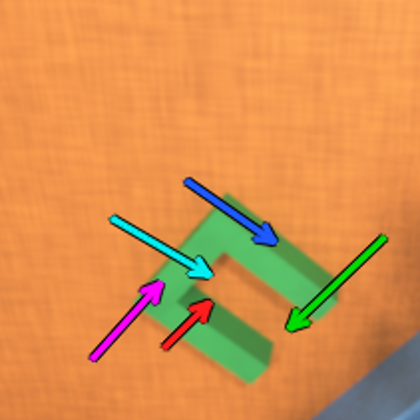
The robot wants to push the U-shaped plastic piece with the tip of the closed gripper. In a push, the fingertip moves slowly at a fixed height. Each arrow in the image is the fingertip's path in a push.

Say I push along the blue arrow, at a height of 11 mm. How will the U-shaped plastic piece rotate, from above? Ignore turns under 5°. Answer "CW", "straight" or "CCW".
CW
